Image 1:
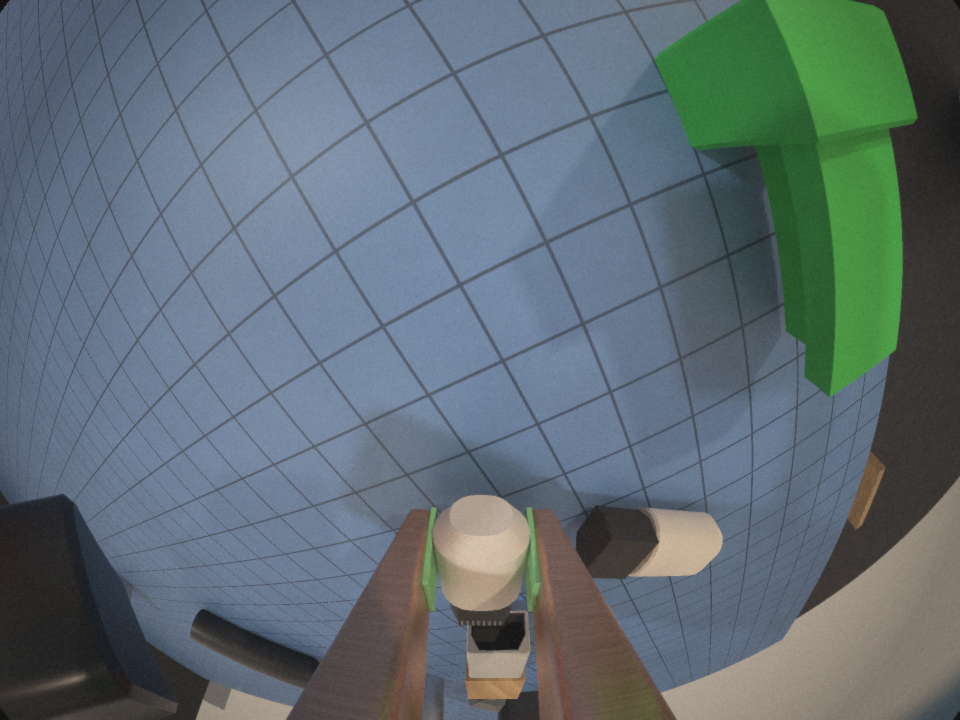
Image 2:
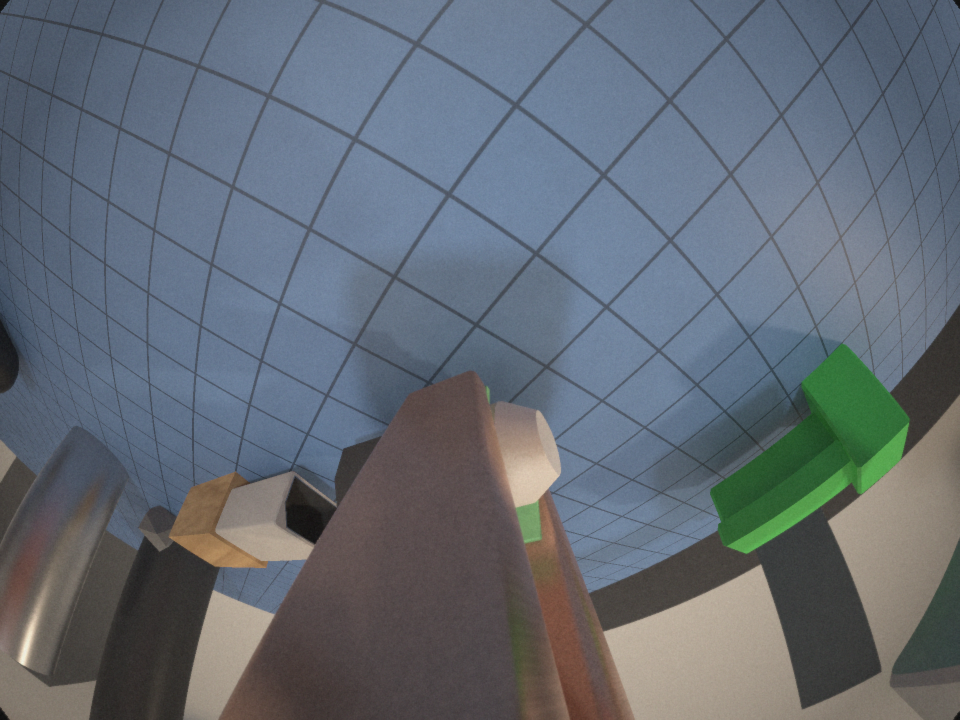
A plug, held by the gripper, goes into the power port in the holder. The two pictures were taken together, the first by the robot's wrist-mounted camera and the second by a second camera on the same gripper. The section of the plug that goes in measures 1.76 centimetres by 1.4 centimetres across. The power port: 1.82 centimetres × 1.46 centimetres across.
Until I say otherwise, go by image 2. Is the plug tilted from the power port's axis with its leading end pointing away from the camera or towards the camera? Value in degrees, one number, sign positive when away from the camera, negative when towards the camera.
1

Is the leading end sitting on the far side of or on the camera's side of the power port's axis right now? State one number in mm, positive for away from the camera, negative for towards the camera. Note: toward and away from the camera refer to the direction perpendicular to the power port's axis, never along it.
-5.3

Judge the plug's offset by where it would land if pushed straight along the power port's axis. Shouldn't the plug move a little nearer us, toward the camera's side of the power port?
No
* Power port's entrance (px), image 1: (498, 631)
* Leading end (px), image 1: (481, 605)
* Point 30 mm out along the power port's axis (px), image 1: (502, 594)
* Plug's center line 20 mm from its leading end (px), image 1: (481, 573)
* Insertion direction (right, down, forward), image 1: [0.00, 0.90, 0.44]
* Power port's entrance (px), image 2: (311, 515)
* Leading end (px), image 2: (361, 493)
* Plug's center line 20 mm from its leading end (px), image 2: (433, 476)
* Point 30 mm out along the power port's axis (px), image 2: (394, 498)
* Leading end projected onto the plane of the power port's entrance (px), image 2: (294, 508)
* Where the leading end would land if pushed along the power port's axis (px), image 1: (481, 634)
